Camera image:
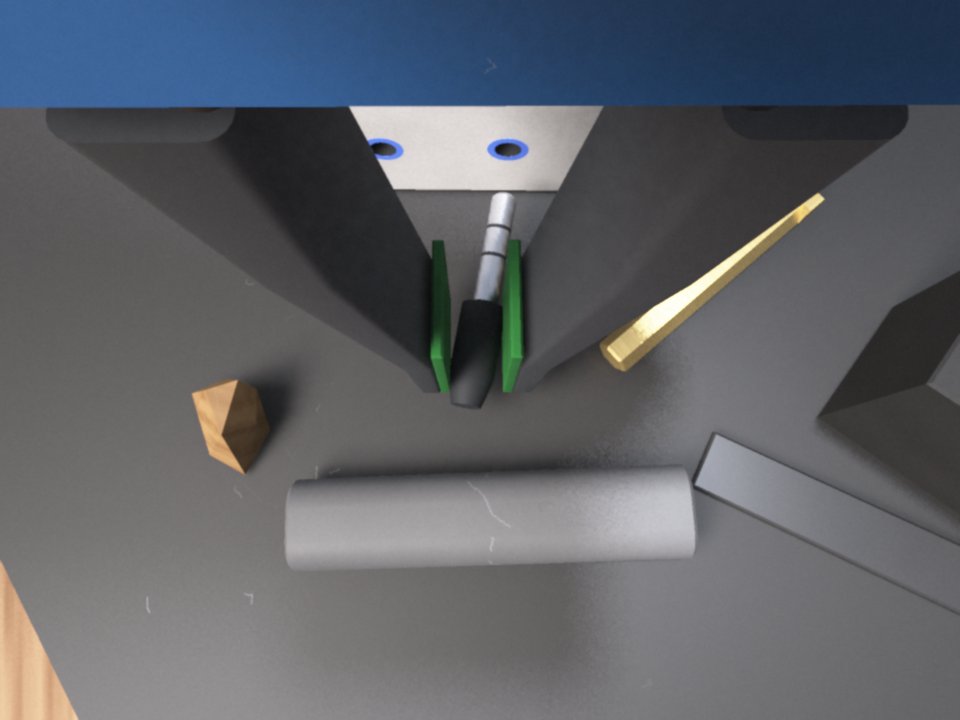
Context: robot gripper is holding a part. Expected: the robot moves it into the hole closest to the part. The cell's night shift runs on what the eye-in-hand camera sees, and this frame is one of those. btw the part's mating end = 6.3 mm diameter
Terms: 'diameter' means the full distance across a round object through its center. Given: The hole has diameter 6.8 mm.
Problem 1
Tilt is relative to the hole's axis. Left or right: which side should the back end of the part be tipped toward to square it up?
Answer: Right
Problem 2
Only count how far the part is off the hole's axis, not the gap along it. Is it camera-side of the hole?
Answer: No.
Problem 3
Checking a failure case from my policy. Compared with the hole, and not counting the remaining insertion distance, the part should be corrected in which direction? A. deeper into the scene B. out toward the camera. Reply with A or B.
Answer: B
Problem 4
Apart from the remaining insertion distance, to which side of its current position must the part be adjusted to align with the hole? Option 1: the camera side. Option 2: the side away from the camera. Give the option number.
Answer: 1
